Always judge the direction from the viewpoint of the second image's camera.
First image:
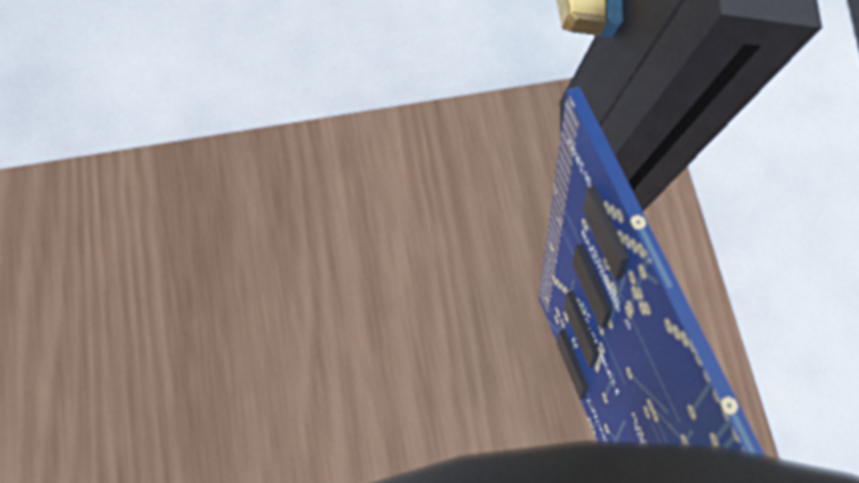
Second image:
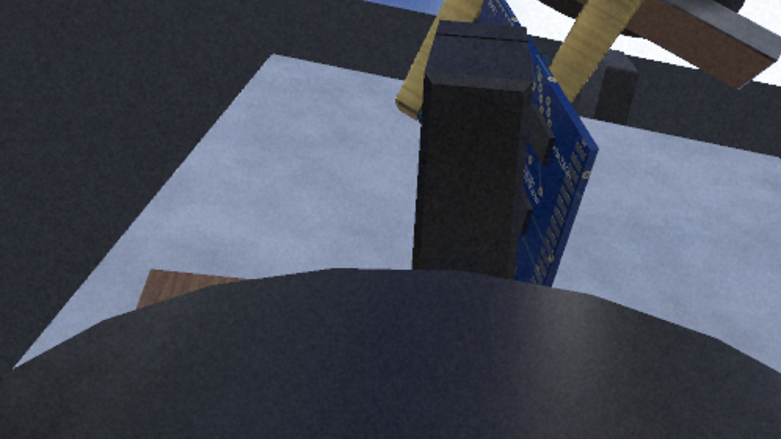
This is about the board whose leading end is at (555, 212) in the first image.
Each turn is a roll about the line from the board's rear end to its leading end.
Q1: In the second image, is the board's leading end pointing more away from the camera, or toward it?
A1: toward

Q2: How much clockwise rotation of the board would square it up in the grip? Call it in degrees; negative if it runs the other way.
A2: 14
